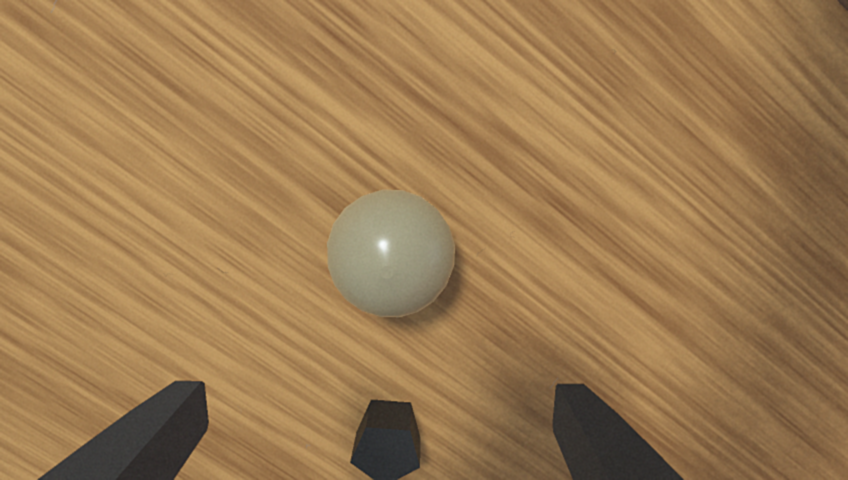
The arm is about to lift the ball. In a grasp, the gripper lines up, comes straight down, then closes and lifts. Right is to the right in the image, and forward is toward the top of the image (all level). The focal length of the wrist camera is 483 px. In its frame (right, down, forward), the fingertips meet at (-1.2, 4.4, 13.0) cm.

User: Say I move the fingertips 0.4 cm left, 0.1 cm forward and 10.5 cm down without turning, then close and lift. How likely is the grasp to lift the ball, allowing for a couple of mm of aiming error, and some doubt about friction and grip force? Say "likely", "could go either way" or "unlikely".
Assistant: could go either way

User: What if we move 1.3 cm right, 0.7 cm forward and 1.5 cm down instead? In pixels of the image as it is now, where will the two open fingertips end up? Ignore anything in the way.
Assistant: (271, 353) and (586, 356)

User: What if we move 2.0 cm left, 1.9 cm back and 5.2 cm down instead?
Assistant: (216, 371) and (461, 373)

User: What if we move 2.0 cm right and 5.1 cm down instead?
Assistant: (320, 324) and (570, 326)
